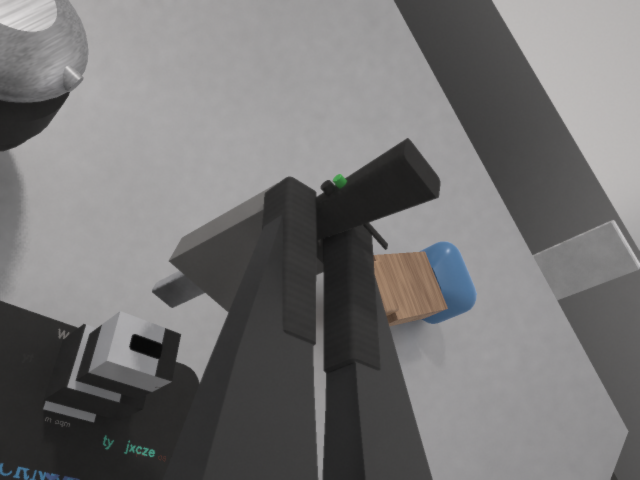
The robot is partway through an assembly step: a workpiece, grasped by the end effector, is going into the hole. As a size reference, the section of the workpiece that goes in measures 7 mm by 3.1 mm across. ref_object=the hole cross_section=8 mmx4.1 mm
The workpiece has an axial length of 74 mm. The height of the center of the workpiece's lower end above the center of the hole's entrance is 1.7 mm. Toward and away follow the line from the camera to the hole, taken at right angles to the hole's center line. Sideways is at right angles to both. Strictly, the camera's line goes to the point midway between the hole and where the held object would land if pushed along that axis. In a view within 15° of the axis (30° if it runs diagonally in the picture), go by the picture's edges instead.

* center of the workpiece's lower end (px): (164, 295)
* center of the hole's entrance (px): (146, 346)
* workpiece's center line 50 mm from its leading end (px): (318, 219)
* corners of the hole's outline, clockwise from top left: (132, 332), (163, 343), (159, 360), (128, 349)
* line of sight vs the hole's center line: 33°
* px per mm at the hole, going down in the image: 4.3
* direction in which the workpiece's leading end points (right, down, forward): [-0.75, 0.35, 0.56]
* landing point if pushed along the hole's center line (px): (160, 298)
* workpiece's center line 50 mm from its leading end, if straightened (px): (297, 202)
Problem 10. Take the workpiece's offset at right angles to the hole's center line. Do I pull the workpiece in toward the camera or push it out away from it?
Pull it in toward the camera, 11 mm.
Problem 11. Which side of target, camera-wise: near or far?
Far.
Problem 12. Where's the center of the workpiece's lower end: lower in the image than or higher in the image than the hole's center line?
higher
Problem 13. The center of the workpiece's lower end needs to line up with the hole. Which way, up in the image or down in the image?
down
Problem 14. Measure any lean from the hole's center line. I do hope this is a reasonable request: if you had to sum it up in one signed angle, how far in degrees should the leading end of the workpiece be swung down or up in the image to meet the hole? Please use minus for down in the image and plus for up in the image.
-6°
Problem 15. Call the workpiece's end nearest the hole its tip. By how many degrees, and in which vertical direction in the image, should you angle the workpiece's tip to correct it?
6° down
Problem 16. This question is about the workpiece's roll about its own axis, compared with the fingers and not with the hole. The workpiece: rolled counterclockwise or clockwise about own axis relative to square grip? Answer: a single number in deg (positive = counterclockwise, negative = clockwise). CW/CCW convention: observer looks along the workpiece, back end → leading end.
-17
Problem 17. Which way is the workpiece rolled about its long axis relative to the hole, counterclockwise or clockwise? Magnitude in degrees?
clockwise, 15°
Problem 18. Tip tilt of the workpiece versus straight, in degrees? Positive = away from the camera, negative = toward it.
-3°
